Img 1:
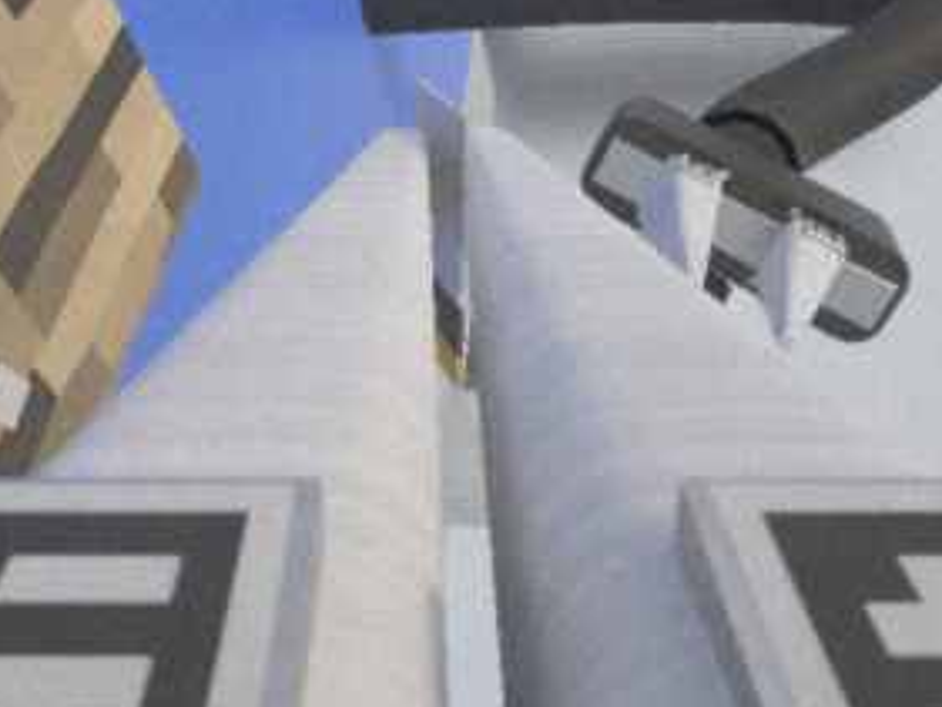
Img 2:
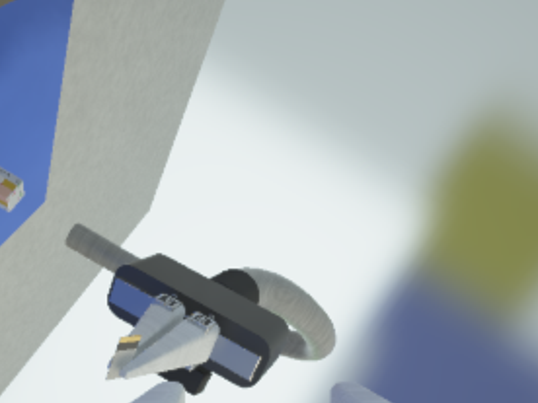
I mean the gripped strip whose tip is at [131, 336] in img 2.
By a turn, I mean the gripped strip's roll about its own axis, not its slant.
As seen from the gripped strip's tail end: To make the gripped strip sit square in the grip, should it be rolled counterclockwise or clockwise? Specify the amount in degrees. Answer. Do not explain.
Clockwise, 17°
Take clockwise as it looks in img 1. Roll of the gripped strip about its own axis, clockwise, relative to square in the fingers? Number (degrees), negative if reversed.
-17
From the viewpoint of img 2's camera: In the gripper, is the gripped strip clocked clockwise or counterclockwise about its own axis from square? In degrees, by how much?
Clockwise, 17°
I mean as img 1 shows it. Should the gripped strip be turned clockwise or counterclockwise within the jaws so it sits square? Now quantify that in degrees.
Clockwise, 17°
